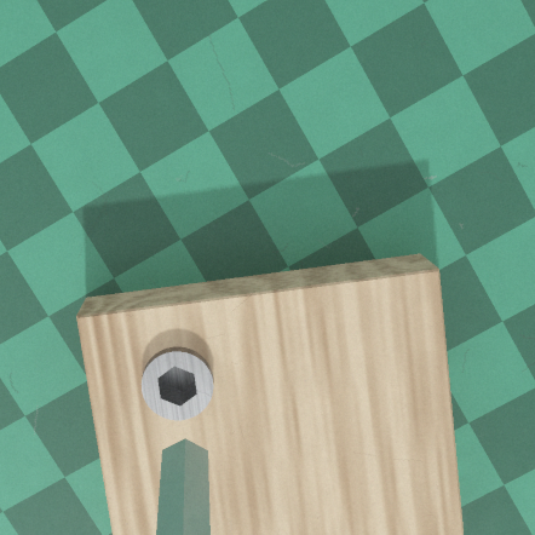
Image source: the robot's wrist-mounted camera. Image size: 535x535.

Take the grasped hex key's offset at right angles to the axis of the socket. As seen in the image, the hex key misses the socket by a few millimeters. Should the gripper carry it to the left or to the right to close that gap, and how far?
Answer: To the left, 1.8 mm
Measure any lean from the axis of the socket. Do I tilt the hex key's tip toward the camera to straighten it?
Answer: No.
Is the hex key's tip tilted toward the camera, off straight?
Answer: Yes.
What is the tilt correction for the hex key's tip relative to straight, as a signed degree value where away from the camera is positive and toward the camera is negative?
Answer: +6°
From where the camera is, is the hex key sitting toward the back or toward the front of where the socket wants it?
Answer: front
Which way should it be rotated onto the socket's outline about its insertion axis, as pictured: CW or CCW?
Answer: CCW
